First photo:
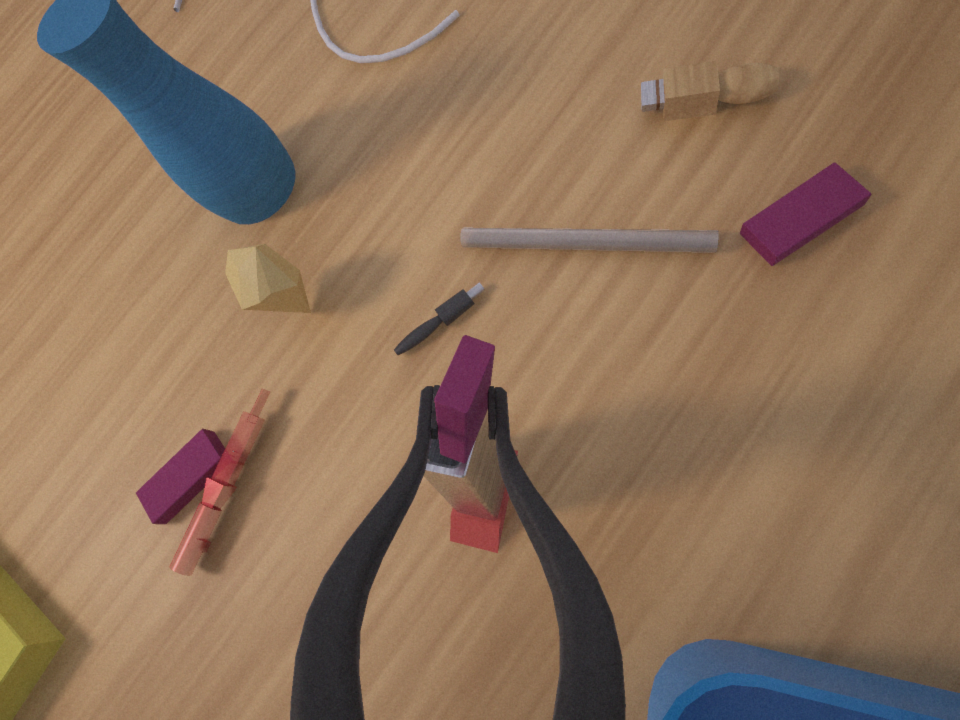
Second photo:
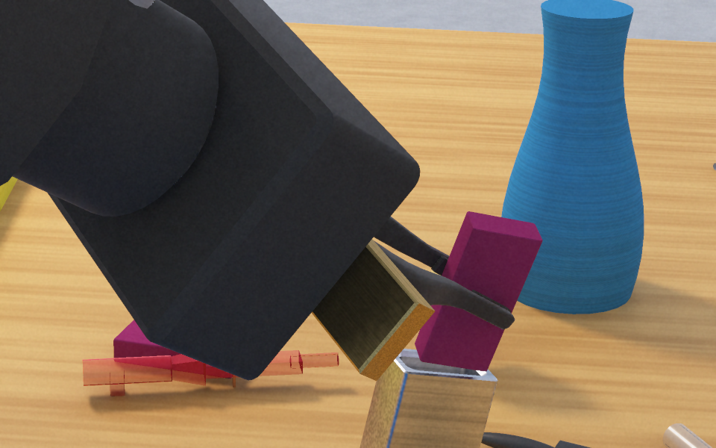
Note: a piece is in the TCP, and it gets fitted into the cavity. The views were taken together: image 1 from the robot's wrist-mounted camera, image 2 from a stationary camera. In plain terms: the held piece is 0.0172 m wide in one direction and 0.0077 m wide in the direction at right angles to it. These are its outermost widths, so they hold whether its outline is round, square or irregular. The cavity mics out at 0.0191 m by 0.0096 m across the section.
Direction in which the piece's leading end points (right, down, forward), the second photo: [-0.30, 0.83, 0.48]
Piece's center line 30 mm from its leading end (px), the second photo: x=493, y=253
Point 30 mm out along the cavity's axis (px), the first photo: x=419, y=382
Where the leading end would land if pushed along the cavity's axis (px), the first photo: x=467, y=435
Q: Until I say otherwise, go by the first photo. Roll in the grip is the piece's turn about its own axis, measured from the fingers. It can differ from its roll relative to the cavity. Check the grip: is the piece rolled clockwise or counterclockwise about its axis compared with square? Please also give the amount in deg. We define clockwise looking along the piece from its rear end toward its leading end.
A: Clockwise, 21°
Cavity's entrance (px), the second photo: x=441, y=363
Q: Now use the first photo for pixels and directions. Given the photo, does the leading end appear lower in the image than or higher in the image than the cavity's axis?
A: Lower
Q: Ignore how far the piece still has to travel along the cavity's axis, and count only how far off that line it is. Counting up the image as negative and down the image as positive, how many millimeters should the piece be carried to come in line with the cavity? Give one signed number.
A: -1.9 mm
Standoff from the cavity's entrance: 3.7 mm
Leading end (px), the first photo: x=464, y=430
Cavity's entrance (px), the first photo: x=450, y=430
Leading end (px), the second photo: x=450, y=357
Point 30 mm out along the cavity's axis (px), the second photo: x=471, y=246
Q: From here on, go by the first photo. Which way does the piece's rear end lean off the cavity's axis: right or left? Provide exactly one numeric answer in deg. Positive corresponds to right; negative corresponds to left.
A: 14
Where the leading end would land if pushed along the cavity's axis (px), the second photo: x=446, y=371
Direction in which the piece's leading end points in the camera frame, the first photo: [-0.03, 0.45, 0.89]
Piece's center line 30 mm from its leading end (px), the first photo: x=465, y=386
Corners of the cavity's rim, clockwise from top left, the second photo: x=398, y=351, x=469, y=358, x=484, y=374, x=412, y=368
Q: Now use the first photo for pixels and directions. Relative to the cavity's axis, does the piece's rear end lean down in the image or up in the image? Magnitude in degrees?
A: Down, 3°
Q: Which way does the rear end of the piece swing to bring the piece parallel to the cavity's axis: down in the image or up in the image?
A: Up
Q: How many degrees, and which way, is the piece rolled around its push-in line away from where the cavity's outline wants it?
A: 5° clockwise.
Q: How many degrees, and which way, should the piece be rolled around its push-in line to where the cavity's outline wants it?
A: 5° counterclockwise.
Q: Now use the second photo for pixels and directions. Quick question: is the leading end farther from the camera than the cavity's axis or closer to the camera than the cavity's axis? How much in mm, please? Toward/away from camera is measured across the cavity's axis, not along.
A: Closer, 4.8 mm
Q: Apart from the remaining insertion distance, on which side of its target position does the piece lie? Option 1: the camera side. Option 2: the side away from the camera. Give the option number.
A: 1
